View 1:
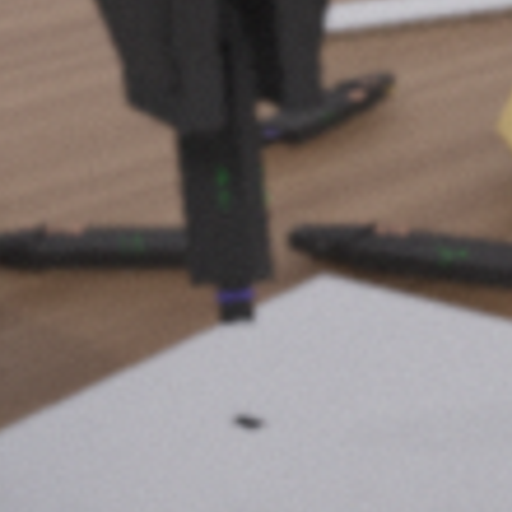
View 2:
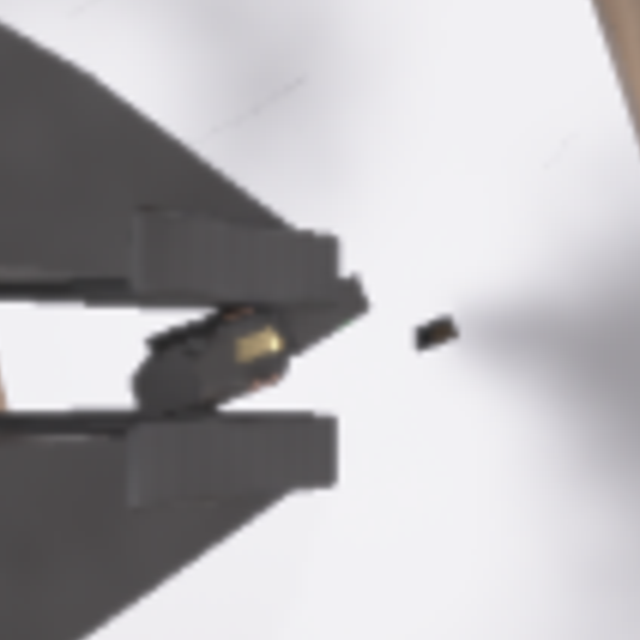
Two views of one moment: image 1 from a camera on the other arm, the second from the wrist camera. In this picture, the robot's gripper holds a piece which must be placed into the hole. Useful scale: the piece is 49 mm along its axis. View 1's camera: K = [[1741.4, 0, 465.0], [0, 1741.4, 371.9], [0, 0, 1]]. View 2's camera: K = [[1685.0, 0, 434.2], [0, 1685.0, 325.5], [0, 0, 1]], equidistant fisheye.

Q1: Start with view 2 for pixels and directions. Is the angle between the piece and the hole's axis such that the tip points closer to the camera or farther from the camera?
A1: farther
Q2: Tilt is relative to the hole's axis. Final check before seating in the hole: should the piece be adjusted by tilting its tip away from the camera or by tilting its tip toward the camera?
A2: It should be adjusted by tilting its tip 18° toward the camera.
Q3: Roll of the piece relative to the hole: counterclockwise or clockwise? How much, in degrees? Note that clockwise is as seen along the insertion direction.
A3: Unclear from this view: somewhere between 17° clockwise and 16° counterclockwise. A closer look or another angle would help.
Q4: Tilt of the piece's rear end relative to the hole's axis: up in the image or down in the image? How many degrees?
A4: 7° down
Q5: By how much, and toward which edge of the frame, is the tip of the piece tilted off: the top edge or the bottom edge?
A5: 7° toward the top edge
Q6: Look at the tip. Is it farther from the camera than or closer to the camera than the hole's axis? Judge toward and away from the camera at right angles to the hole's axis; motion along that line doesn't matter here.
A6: farther
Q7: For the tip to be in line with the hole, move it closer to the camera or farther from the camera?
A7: closer
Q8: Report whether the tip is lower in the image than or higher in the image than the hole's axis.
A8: higher
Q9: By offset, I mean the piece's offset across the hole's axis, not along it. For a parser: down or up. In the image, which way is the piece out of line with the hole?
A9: up
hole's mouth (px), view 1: (247, 422)
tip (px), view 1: (236, 323)
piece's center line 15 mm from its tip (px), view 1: (224, 204)
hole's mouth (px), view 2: (434, 333)
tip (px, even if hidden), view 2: (318, 306)
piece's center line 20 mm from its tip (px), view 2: (268, 333)
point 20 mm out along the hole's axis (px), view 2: (339, 327)
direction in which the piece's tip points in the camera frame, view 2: [0.14, -0.12, 0.98]
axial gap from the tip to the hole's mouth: 1.62 cm
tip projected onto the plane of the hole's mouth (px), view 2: (395, 313)
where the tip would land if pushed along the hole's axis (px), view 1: (249, 438)
